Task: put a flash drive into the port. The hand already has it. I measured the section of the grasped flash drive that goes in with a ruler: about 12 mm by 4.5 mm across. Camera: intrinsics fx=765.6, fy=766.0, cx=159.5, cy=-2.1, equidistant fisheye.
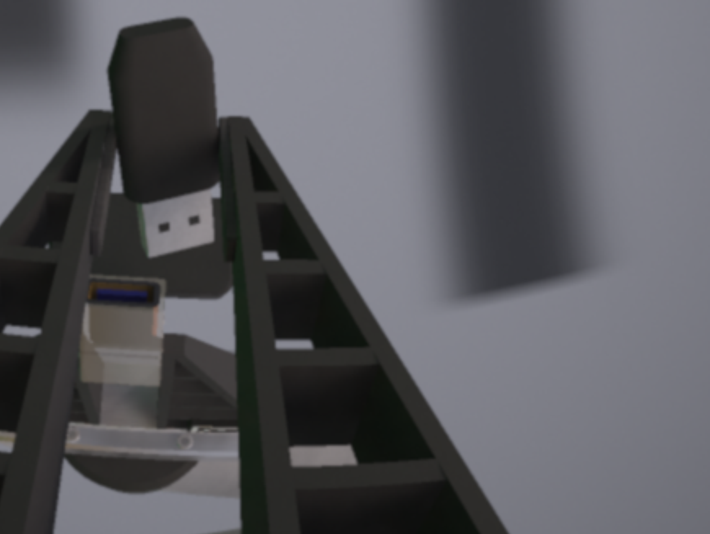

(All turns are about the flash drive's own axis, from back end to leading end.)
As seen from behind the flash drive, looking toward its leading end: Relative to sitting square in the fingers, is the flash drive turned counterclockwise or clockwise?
Counterclockwise
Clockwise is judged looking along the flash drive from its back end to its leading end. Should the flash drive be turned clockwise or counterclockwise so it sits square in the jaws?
Clockwise
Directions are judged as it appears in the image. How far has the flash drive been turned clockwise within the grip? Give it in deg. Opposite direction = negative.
-18
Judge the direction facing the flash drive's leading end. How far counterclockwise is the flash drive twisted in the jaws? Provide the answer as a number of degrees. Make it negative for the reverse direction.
-18
